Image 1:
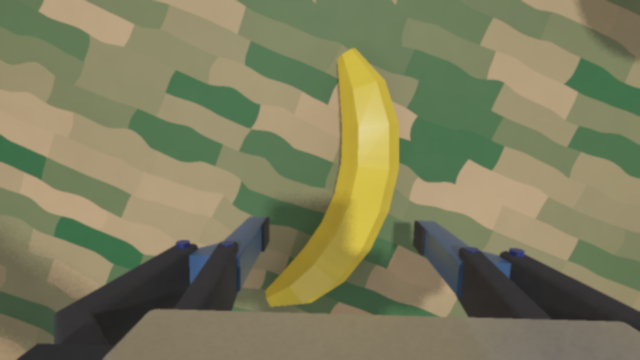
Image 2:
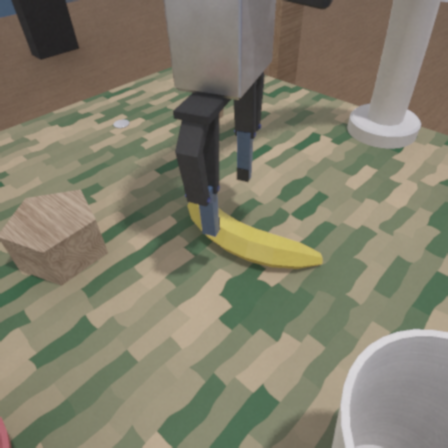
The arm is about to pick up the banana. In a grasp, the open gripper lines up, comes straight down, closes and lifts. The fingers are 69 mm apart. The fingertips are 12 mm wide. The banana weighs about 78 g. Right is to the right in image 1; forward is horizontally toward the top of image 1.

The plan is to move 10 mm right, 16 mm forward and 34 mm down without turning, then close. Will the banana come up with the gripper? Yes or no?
Yes

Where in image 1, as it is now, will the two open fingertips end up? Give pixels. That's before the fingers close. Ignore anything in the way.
(295, 185) and (416, 188)

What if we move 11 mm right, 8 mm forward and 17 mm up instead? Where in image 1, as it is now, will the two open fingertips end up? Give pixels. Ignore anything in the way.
(288, 223) and (450, 227)

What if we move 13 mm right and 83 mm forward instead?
(295, 49) and (450, 51)

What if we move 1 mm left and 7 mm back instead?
(267, 243) and (410, 246)

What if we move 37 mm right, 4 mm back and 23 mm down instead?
(343, 225) and (470, 228)

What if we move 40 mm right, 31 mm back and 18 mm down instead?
(349, 275) and (476, 278)

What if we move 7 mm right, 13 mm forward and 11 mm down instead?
(287, 198) and (423, 202)
